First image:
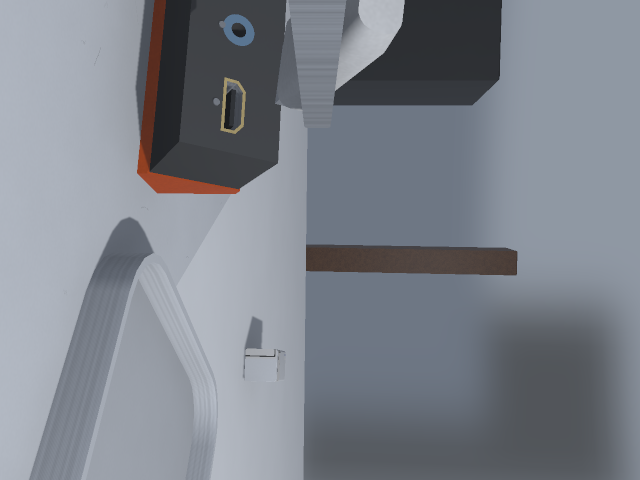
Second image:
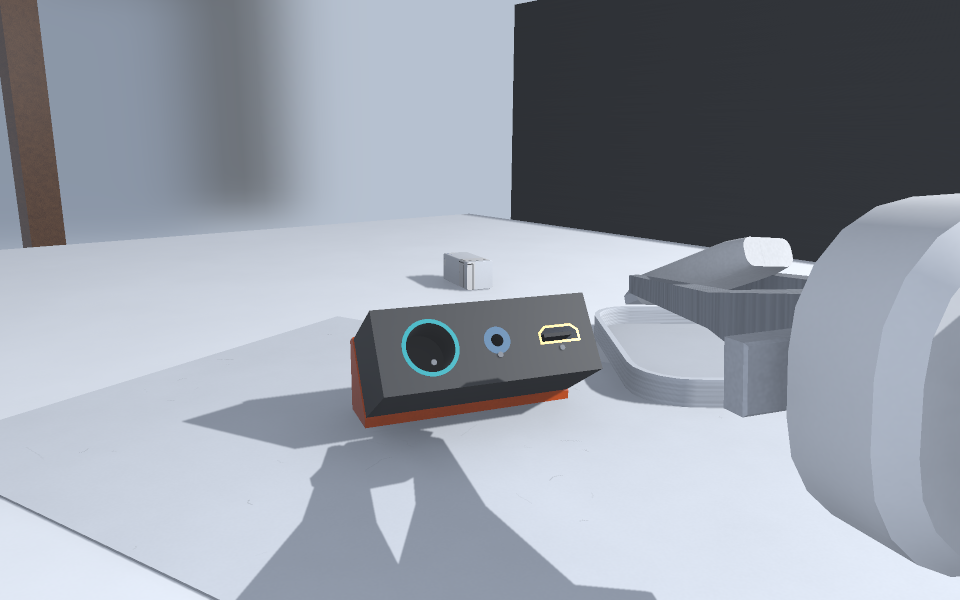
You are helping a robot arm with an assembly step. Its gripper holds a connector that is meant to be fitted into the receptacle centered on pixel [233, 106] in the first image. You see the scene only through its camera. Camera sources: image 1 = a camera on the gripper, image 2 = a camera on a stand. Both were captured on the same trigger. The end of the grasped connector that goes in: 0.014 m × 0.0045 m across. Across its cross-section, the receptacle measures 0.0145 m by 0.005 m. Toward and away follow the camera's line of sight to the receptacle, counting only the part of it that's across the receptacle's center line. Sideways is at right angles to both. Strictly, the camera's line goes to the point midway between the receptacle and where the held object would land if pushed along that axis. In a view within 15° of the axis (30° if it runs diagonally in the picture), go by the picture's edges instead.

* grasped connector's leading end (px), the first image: x=287, y=76
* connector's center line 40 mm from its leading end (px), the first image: x=360, y=4
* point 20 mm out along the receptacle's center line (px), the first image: x=262, y=78
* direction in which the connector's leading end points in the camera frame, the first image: [-0.35, 0.08, 0.93]
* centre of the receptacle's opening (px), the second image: x=558, y=333
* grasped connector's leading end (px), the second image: x=641, y=297
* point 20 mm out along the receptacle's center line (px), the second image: x=584, y=314
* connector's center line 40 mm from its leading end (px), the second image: x=739, y=262
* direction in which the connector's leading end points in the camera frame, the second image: [-0.47, 0.23, 0.85]
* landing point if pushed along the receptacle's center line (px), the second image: x=582, y=337
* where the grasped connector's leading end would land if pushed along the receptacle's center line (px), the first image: x=223, y=134
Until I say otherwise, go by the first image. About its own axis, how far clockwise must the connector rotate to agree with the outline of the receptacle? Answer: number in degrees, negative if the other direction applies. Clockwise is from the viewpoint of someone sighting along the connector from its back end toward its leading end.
-2.0
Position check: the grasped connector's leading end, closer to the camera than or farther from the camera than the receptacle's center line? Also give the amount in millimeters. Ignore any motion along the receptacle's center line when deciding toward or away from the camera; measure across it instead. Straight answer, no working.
closer, 9 mm
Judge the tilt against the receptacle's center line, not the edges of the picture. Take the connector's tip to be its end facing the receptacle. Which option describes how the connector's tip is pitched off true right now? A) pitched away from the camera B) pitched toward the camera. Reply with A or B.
A
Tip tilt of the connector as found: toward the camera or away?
As found, the tip is tilted 10.6° away from the camera.
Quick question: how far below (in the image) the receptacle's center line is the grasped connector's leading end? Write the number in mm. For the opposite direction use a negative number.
4
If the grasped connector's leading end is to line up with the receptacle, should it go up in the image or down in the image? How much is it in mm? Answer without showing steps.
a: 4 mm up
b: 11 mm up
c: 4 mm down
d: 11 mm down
a
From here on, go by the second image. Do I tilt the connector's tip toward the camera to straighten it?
No.
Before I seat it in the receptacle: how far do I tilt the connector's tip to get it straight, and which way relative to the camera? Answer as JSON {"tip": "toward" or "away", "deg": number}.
{"tip": "away", "deg": 3.2}
